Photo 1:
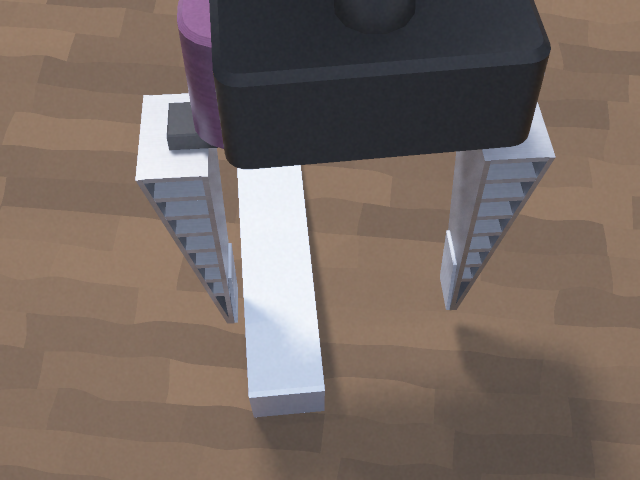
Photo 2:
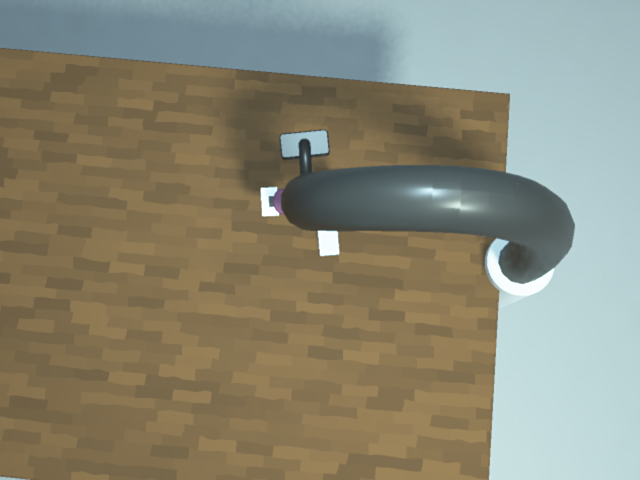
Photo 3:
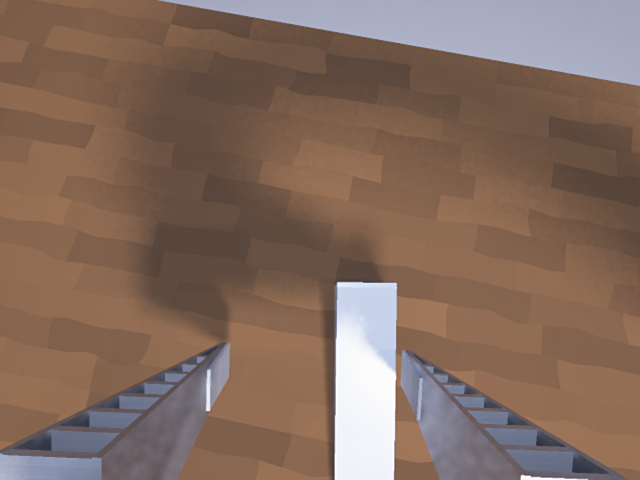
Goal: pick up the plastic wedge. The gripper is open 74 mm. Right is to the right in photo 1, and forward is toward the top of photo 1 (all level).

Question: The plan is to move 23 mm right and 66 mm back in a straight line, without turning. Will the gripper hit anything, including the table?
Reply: Yes.
